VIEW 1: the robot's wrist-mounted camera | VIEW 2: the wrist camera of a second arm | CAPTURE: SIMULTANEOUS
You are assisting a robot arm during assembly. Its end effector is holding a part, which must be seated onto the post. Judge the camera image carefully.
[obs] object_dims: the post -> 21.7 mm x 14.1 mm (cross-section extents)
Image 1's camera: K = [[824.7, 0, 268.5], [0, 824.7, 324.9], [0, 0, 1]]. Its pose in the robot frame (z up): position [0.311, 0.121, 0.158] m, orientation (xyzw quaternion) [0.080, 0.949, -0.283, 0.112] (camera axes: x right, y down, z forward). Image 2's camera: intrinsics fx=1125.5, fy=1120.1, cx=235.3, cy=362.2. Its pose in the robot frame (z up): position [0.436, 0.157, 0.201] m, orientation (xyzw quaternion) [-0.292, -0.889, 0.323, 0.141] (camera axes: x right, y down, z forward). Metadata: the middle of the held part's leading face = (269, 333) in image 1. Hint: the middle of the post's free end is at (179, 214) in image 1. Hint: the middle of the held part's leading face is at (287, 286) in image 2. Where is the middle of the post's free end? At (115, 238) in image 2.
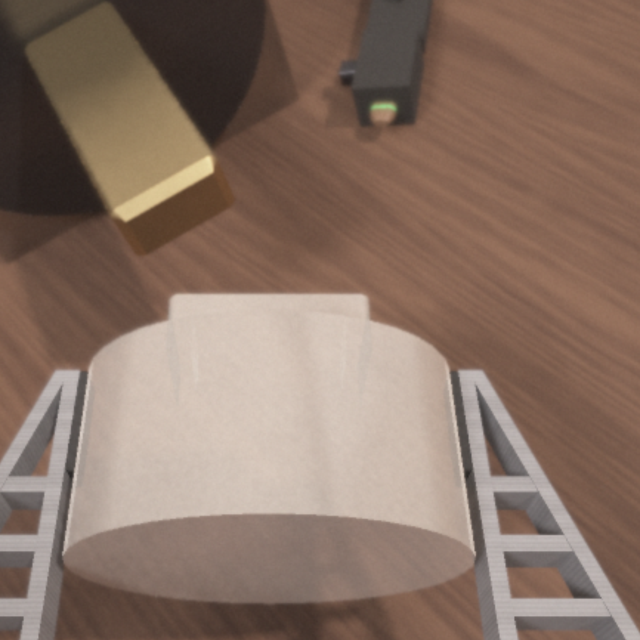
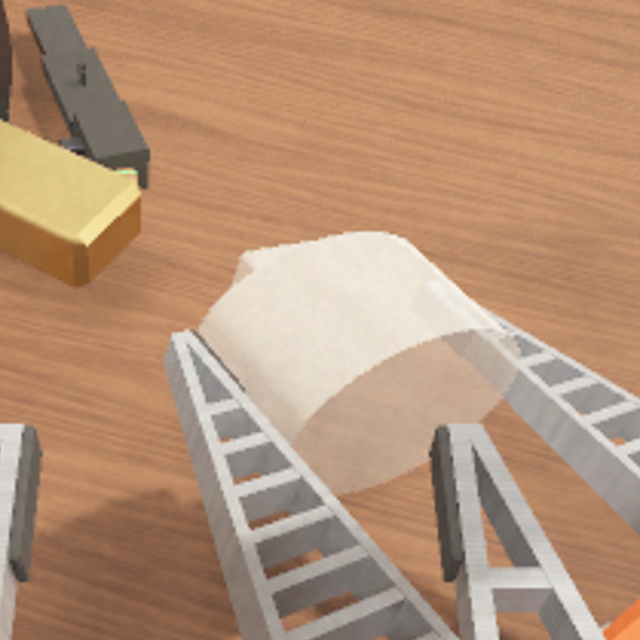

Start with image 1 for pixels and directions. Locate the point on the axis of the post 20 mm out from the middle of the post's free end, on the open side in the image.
(223, 287)
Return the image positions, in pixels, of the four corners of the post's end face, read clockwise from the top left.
(125, 221), (212, 171), (229, 208), (147, 255)
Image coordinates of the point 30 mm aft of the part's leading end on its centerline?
(269, 525)
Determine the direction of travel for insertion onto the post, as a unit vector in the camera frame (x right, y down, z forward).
[-0.43, -0.69, 0.58]
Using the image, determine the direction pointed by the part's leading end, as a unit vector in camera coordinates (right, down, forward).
[0.00, -0.83, 0.56]
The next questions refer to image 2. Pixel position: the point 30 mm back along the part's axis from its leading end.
(389, 393)
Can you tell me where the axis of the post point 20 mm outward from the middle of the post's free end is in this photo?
(202, 279)
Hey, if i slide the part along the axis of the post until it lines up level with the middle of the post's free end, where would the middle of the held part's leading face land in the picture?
(121, 210)
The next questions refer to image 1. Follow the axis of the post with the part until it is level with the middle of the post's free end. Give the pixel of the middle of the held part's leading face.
(179, 188)
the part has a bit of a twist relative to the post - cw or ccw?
cw
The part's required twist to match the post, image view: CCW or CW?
CCW
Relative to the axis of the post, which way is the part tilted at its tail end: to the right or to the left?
Left
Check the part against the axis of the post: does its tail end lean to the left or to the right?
Left
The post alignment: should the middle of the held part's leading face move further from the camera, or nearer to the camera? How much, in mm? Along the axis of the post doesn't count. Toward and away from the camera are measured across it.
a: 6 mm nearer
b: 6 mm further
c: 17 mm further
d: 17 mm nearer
b
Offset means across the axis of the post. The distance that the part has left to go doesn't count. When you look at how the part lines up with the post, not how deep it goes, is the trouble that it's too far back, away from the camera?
No
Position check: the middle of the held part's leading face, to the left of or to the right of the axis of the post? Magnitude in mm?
Right, 2 mm
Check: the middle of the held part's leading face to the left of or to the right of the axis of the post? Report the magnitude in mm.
Right, 2 mm
